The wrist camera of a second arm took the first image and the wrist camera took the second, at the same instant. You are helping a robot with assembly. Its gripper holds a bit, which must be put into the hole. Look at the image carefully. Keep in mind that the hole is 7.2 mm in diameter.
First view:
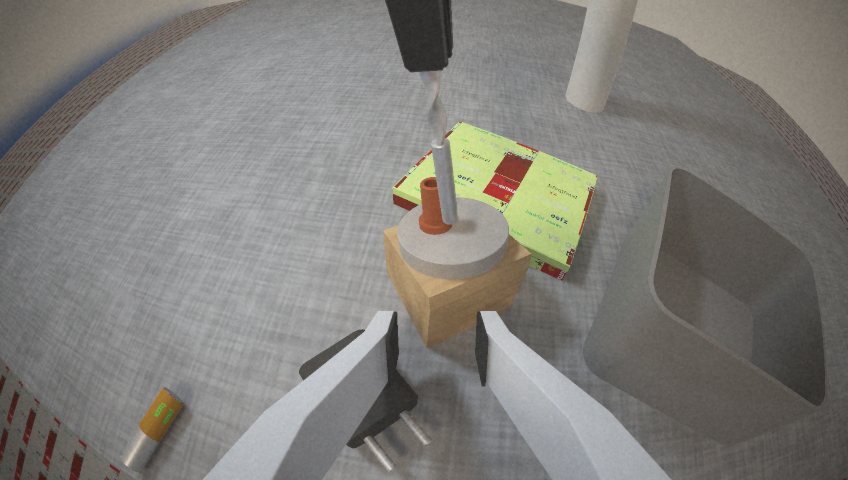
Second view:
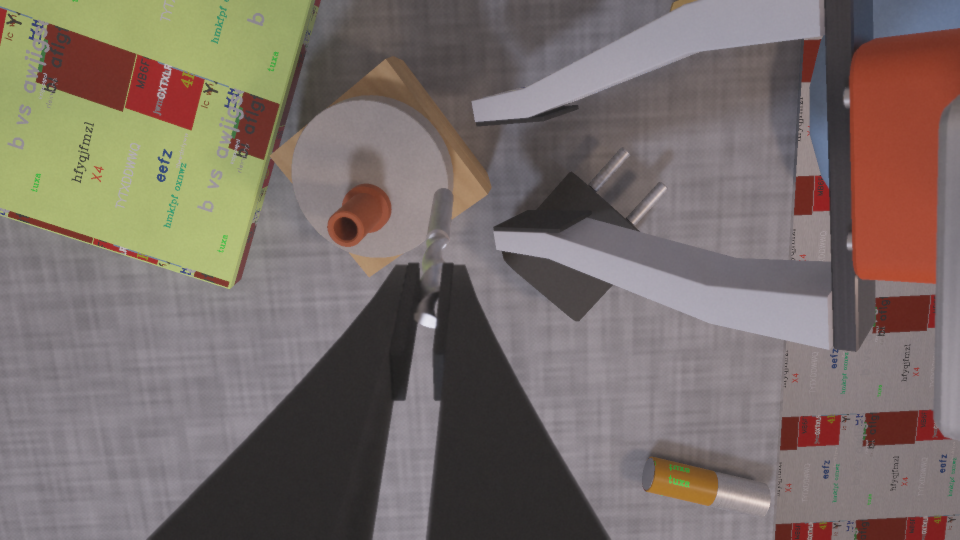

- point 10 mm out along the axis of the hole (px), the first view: (431, 161)
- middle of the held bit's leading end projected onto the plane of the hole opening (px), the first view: (450, 226)
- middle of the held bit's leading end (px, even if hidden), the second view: (443, 196)
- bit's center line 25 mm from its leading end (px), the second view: (438, 231)

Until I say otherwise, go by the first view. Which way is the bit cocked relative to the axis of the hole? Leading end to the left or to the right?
right

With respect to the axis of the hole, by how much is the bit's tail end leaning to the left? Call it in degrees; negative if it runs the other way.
4

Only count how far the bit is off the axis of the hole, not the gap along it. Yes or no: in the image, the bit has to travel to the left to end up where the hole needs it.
Yes
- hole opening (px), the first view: (432, 182)
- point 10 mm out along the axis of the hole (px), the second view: (332, 241)

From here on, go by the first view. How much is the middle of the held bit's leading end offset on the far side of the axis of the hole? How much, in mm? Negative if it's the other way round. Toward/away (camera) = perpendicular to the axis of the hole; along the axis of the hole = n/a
-31.2

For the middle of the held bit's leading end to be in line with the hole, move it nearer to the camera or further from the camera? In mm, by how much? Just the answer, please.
31.2 mm further
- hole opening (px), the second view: (345, 229)
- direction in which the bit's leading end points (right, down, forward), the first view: [0.12, 0.66, 0.74]
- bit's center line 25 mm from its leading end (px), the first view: (442, 159)

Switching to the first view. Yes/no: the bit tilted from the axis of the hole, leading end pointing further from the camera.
yes

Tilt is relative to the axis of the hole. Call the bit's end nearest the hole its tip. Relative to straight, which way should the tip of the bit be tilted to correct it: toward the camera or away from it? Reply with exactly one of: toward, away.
toward
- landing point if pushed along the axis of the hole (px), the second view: (445, 194)
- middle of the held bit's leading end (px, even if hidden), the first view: (450, 220)
